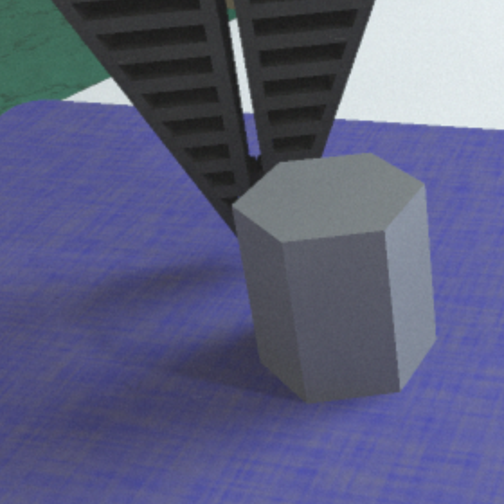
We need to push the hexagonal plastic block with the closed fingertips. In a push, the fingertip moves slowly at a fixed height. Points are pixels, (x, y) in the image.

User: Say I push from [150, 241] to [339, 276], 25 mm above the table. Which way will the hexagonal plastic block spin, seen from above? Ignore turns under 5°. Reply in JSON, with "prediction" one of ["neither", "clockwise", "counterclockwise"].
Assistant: {"prediction": "counterclockwise"}
